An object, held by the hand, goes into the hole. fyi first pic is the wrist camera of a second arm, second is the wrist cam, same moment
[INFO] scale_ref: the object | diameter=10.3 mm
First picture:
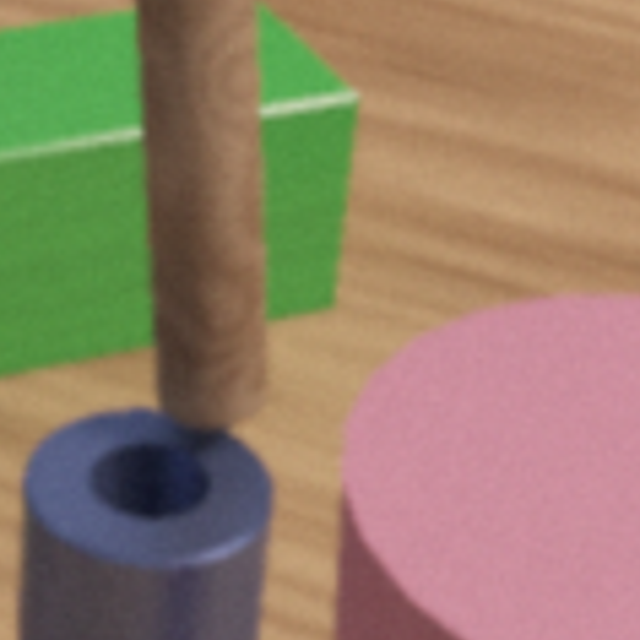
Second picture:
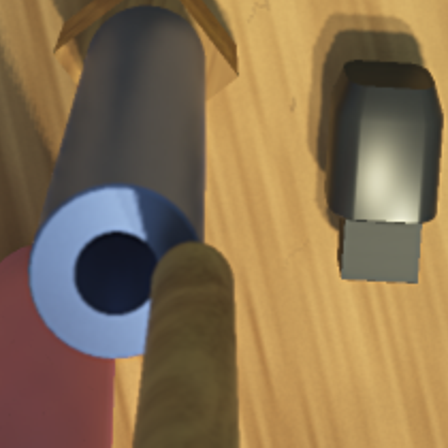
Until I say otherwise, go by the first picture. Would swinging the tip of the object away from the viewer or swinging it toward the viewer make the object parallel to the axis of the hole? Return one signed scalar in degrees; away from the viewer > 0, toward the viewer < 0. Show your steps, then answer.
If it were straight, the object would be seen about 54° from end-on
It's seen about 58° from end-on
Its tail end leans 58 - 54 = 4° away from the viewer, so its tip points toward the viewer
Answer: 4
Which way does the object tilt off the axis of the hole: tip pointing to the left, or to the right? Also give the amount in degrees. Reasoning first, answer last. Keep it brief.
Tip at [213, 407]
30 mm back along its center line: [200, 108]
If it were straight, that would be at [239, 121]
The difference has a component of 40.4 px to the left
At about 11.76 px/mm, that's 40.4 / 11.76 = 3.4 mm
Its tail end leans asin(3.4 / 30) = 7° that way, so its tip points to the right
Answer: Right, 7 degrees
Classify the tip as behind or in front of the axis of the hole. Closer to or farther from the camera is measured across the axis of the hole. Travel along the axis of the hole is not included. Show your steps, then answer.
The first picture: tip at [213, 407], hole at [149, 480]
The second picture: tip at [193, 281], hole at [116, 273]
Let g be the gap along the axis, d the offset away from the first picture's camera, and s the offset to the right in the first picture
s ≈ 5.1 mm
In the first picture it looks 7.1 mm out along the axis: 0.79 g + 0.62 d - 0.01 s = 7.1
In the second picture it looks -0.2 mm out along the axis: 0.55 g - 0.56 d + 0.62 s = -0.2
Solving: g = 2.5 mm, d = 8.4 mm
Answer: Behind
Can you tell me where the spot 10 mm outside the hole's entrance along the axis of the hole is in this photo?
[156, 389]
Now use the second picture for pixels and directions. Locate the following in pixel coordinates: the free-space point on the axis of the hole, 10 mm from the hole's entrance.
[108, 327]
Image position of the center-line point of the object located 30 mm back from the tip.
[186, 441]
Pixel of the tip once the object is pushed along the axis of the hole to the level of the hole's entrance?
[193, 268]
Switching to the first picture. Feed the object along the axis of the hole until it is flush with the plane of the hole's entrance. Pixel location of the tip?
[210, 429]
